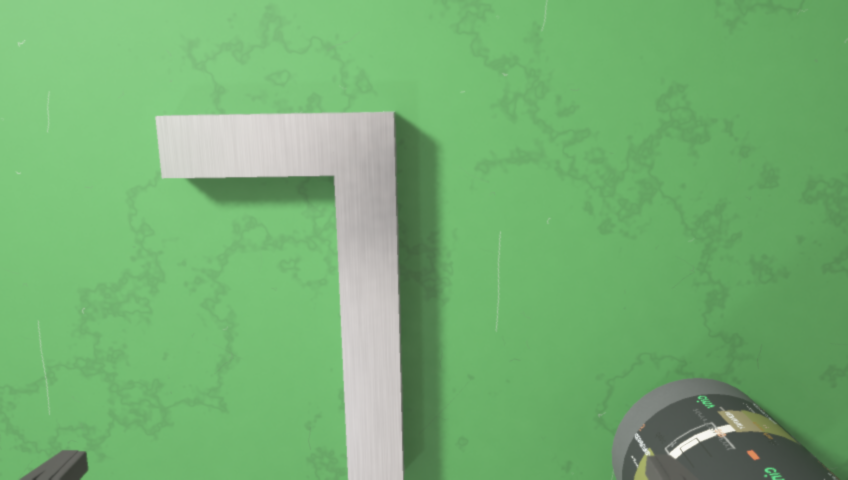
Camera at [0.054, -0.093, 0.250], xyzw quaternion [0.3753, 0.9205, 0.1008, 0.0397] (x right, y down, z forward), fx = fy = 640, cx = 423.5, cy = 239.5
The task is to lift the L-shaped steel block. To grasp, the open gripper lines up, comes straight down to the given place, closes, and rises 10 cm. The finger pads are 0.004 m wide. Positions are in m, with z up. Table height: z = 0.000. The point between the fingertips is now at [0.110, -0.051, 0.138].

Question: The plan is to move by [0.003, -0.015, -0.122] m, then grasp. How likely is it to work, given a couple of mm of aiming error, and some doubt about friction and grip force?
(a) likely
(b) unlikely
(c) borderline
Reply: c

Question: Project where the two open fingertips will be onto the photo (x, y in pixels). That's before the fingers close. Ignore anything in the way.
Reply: [217, 262] and [504, 264]

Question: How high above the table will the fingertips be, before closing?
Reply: 0.016 m

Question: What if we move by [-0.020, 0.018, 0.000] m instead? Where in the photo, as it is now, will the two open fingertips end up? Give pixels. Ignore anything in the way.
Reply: [224, 454] and [780, 458]
